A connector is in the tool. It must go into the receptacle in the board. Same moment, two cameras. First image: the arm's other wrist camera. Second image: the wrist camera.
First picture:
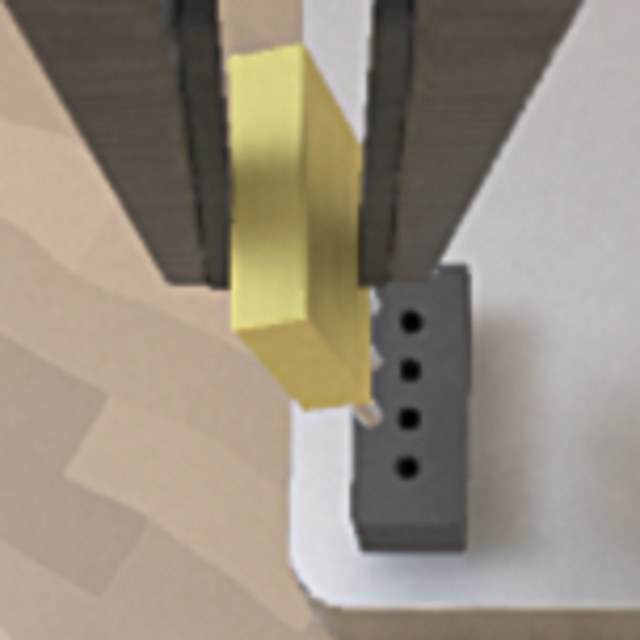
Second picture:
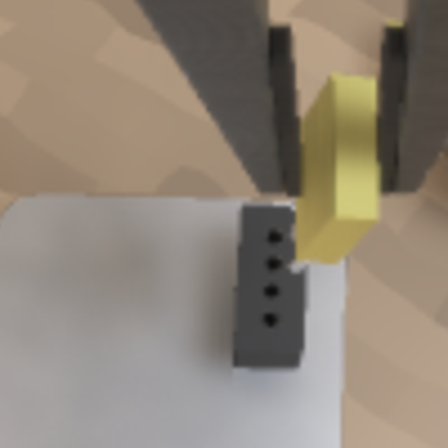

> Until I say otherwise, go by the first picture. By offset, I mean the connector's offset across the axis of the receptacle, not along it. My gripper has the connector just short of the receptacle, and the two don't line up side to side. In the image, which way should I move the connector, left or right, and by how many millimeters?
Right, 3 mm
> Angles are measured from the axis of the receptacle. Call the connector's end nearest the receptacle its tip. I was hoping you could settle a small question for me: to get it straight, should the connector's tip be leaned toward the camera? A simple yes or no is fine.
No
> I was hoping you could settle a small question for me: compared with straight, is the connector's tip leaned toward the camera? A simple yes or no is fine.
Yes
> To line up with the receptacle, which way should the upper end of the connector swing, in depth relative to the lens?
Toward the lens
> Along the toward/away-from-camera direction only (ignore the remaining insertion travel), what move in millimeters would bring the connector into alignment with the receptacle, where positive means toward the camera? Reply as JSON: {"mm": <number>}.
{"mm": -2}
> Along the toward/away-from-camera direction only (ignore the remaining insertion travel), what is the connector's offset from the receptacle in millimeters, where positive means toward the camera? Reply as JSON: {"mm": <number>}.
{"mm": 2}
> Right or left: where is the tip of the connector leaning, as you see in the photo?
right
